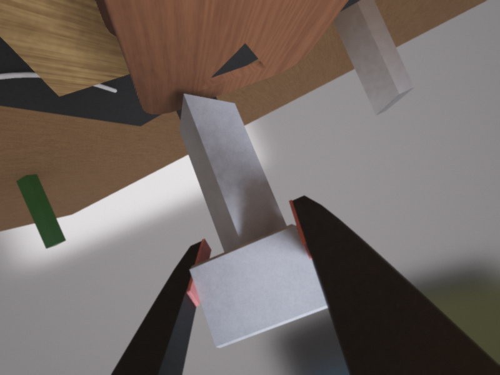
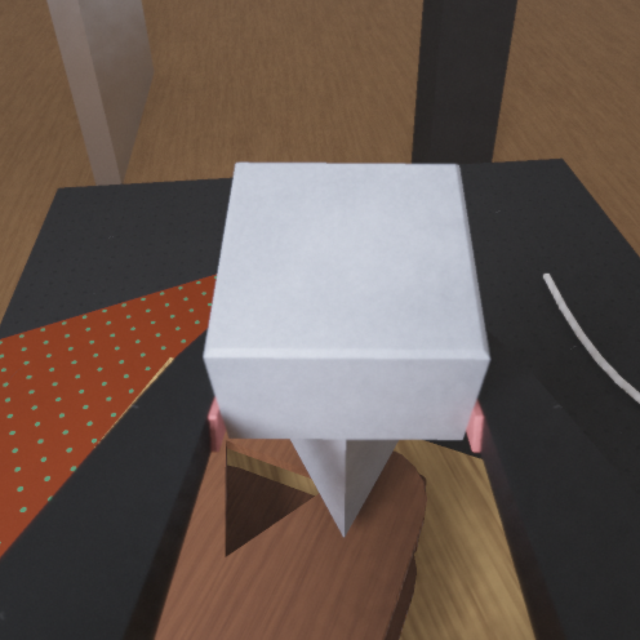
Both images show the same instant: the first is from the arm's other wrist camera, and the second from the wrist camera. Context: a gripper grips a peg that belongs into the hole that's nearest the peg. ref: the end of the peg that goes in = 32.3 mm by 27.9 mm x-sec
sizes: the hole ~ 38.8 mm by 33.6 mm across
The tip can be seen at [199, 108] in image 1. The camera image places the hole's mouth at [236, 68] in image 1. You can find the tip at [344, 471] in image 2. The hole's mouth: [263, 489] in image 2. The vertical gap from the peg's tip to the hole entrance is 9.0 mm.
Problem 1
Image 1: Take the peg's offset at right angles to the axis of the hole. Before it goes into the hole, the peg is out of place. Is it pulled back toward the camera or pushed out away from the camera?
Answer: Pushed out
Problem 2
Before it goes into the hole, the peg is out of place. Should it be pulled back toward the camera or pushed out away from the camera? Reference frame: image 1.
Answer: Pulled back
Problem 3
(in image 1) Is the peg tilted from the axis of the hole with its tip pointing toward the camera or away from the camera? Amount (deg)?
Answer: 12 deg away
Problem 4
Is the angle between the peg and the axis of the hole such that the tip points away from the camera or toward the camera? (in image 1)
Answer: away
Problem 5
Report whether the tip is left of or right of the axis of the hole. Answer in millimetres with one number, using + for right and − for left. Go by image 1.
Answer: -24.0
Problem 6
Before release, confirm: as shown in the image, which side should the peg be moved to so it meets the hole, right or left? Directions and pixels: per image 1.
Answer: Right
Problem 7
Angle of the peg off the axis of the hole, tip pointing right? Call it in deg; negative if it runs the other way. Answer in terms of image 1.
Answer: 2
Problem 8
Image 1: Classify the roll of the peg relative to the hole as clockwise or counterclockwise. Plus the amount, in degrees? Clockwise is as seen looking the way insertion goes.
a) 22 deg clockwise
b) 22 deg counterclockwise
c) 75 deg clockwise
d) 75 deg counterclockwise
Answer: b
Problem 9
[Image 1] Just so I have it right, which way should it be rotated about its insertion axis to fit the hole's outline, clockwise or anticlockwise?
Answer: Clockwise
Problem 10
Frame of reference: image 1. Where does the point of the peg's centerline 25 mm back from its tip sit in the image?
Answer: [217, 153]
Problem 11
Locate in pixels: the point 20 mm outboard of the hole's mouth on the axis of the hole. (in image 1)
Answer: [253, 107]
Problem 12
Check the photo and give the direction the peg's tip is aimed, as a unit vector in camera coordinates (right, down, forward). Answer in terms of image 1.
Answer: [-0.37, -0.90, 0.23]
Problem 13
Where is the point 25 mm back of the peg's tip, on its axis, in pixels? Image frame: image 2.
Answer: [345, 434]
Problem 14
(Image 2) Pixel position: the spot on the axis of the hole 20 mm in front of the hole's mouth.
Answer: [258, 448]
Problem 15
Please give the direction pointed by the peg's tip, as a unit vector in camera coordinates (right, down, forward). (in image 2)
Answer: [-0.01, 0.64, 0.77]
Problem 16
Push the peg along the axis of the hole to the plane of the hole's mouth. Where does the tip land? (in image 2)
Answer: [344, 489]
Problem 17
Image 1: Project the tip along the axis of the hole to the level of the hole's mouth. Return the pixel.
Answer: [191, 91]
